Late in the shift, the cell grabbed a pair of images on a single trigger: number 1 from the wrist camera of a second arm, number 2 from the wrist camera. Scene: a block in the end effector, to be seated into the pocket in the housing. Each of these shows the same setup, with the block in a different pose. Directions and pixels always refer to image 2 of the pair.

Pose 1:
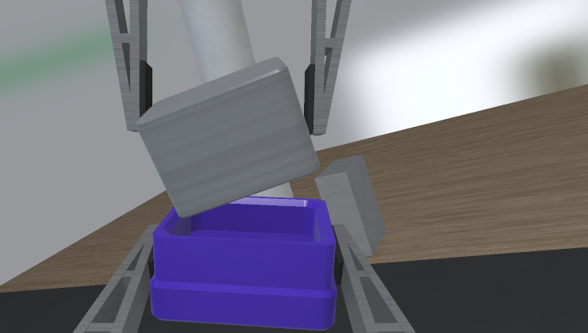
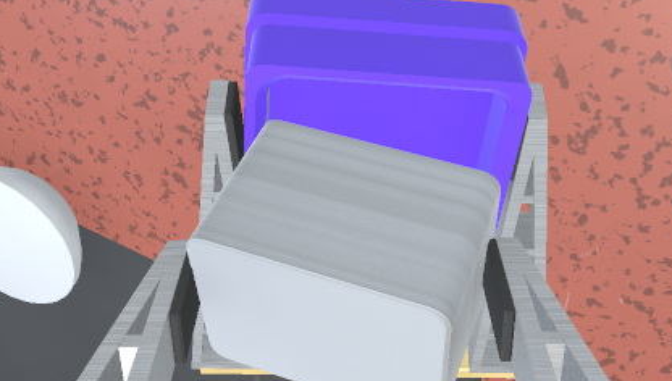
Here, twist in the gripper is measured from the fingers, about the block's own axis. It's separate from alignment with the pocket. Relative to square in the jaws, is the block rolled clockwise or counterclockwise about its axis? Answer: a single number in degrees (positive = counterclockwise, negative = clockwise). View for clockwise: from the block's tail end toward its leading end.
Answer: 1.0
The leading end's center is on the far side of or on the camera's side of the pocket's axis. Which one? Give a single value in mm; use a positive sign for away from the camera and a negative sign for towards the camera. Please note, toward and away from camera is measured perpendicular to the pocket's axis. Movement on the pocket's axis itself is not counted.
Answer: -0.4
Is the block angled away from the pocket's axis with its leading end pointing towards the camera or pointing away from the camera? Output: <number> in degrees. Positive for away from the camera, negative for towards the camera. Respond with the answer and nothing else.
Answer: -4.5
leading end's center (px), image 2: (379, 207)
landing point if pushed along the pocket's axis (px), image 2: (377, 161)
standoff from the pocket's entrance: 13.2 mm

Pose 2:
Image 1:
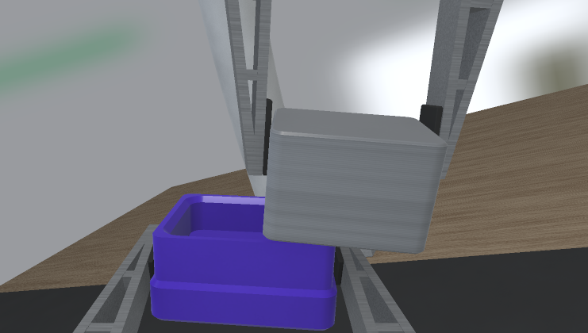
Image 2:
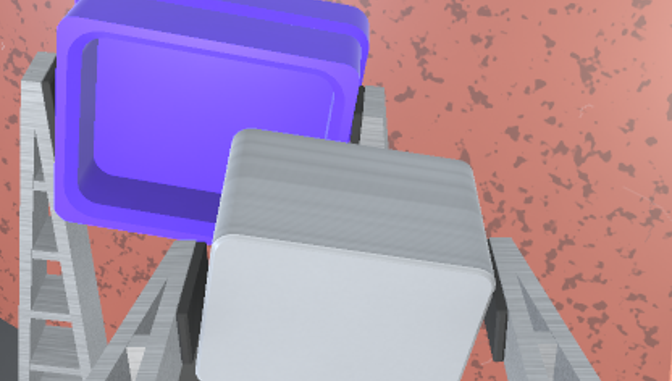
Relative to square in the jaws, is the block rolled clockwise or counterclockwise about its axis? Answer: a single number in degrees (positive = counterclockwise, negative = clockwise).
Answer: -11.2
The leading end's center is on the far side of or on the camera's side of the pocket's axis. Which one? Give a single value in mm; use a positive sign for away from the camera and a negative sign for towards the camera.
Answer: 7.3
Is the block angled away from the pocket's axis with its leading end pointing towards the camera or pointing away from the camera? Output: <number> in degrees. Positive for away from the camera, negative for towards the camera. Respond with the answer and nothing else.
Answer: -4.4
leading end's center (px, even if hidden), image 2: (340, 215)
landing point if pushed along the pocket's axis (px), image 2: (341, 209)
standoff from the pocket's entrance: 2.3 mm
